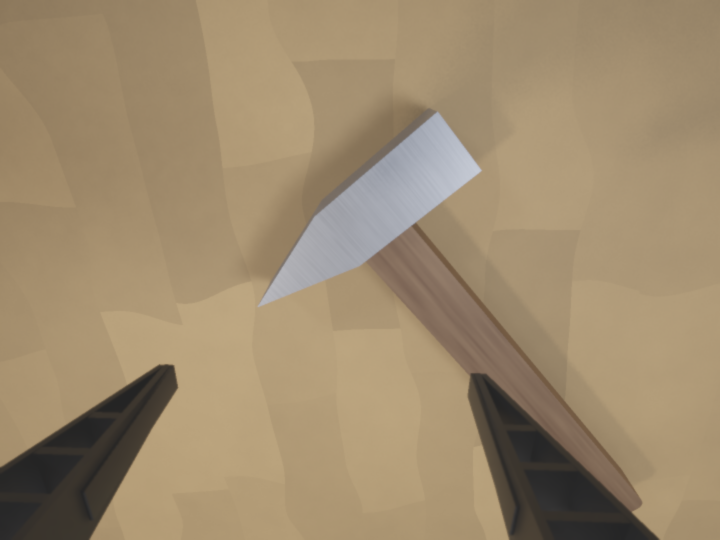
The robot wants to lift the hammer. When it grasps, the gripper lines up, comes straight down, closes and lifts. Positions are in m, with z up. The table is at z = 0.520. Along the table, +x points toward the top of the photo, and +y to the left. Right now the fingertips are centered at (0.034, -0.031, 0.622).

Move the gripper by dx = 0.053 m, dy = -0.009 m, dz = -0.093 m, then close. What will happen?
A finger catches its edge, and pushes it aside.

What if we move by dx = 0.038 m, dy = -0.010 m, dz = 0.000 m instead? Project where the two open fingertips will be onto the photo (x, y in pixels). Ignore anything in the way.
(197, 218) and (541, 226)

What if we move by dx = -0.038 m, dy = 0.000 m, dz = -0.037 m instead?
(239, 402) and (435, 407)
